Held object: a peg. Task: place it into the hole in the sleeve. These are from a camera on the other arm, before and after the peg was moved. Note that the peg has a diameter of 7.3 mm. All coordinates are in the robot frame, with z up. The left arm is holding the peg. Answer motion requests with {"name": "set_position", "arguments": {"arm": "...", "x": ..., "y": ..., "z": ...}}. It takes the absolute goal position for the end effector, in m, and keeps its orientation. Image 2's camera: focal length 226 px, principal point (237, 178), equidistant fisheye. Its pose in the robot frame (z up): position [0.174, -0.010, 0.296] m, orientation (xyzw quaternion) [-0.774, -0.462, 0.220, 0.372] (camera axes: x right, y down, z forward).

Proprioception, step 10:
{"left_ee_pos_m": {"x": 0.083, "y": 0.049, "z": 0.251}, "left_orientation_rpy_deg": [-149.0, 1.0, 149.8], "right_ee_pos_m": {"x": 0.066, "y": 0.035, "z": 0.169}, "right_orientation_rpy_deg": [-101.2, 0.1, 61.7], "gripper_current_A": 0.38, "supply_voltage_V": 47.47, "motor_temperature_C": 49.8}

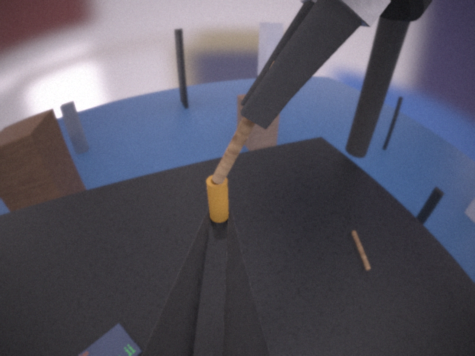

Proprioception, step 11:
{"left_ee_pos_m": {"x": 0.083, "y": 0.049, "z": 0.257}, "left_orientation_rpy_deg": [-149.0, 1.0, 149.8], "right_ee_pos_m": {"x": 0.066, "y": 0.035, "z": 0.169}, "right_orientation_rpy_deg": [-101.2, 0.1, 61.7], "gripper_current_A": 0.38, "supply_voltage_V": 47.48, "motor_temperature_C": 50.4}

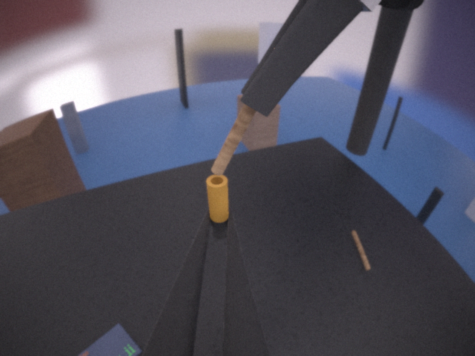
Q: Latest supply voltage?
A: 47.48 V

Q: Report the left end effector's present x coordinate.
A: 0.083
